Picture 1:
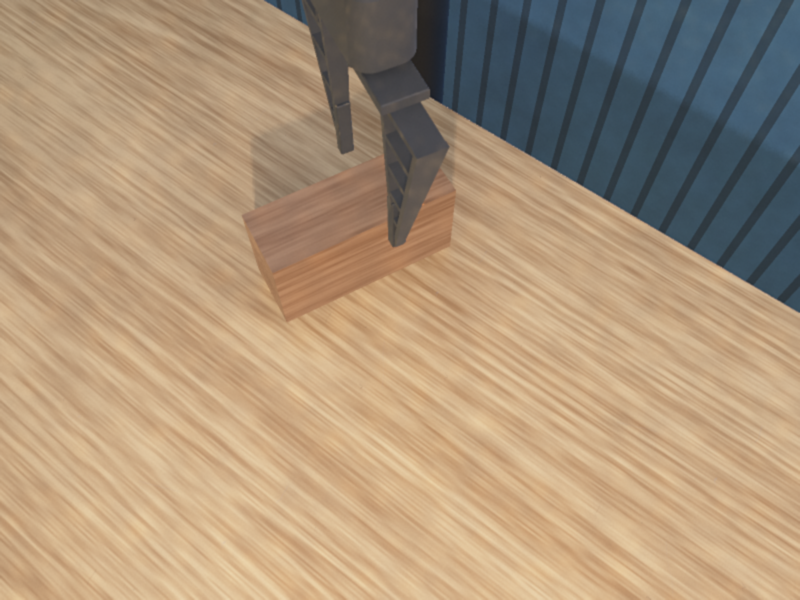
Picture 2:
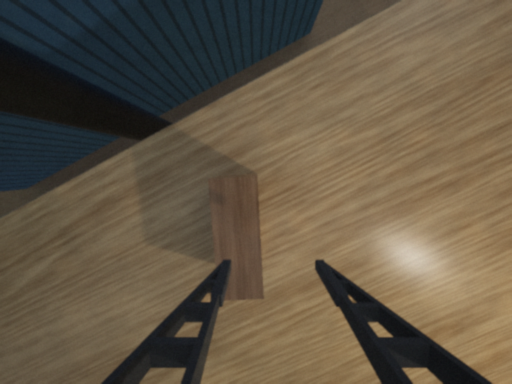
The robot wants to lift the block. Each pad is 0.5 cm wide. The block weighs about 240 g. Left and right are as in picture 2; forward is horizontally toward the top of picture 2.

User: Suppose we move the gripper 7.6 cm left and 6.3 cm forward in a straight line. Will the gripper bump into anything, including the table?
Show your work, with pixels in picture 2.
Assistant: Path of the gripper's tip: (273, 264) to (166, 180)
Height above the table: 11.6 cm to 11.6 cm
Nothing is in the way.
Answer: No
